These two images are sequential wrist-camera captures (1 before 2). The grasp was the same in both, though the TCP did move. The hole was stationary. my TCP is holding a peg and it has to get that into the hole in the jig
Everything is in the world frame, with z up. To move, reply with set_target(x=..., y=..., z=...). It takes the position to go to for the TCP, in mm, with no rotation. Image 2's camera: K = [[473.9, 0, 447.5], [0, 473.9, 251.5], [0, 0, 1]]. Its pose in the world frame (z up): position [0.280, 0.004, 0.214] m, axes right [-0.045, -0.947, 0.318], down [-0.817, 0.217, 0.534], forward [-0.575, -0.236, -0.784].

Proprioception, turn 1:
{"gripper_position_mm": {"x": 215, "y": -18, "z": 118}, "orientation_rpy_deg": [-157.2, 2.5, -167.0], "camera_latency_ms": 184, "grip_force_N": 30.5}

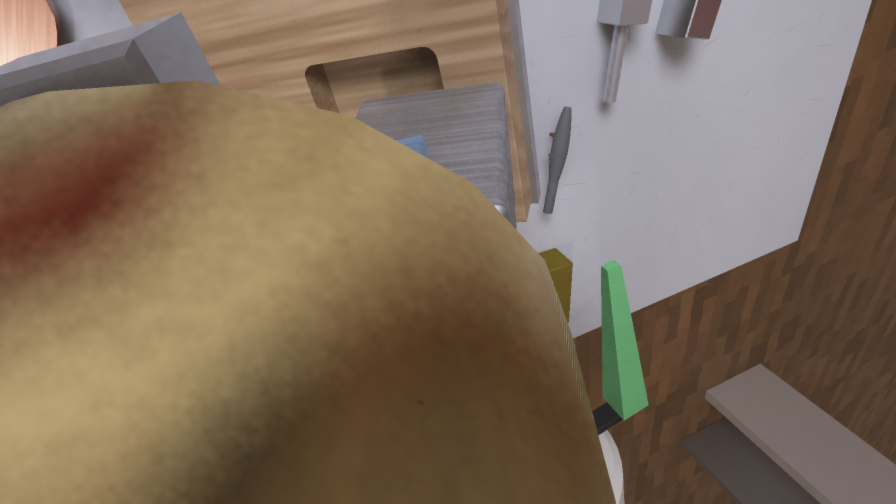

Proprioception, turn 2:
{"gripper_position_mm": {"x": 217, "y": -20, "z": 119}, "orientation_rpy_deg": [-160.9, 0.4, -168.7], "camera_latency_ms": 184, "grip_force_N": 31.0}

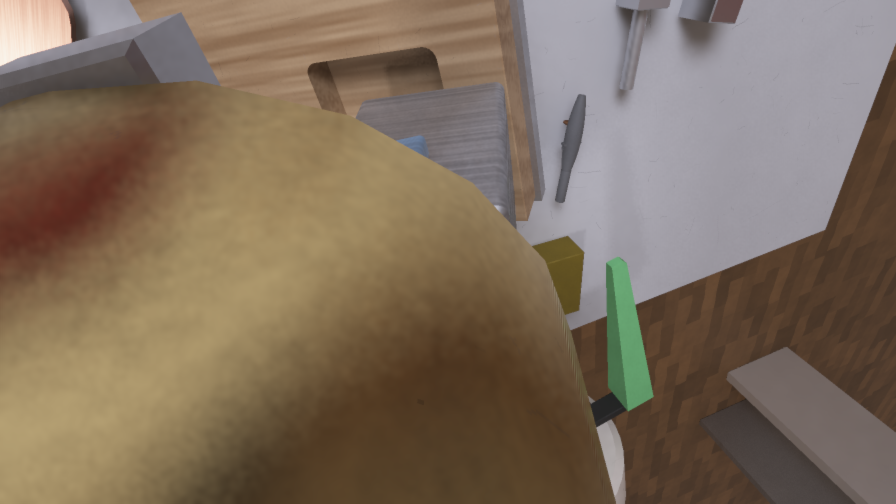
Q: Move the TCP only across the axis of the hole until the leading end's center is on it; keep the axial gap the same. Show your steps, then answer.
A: Now at {"x": 217, "y": -20, "z": 119}
Move by {"x": 5, "y": 16, "z": -11}
x: 217 + 5 = 222
y: -20 + 16 = -4
z: 119 - 11 = 108
Answer: set_target(x=222, y=-4, z=108)
